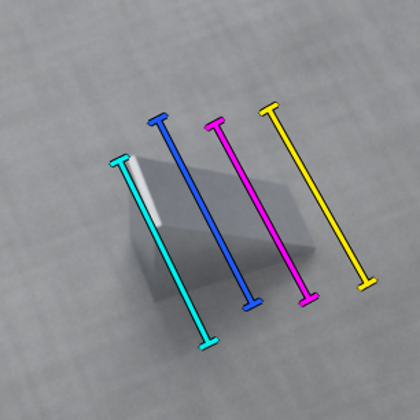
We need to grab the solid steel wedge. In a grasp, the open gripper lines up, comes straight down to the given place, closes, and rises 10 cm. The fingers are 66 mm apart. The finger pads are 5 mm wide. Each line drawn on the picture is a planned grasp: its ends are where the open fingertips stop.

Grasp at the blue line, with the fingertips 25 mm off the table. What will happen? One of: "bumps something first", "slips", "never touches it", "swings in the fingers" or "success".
success
